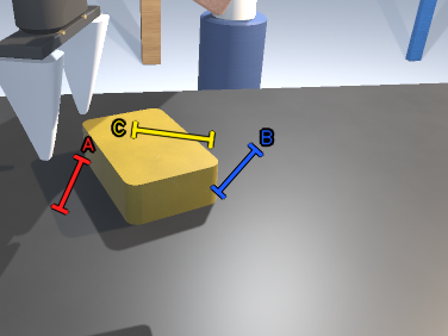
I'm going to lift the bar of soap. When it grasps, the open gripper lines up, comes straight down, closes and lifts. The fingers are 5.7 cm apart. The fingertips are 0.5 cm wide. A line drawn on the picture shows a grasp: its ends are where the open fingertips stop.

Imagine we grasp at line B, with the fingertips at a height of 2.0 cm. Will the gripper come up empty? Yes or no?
Yes
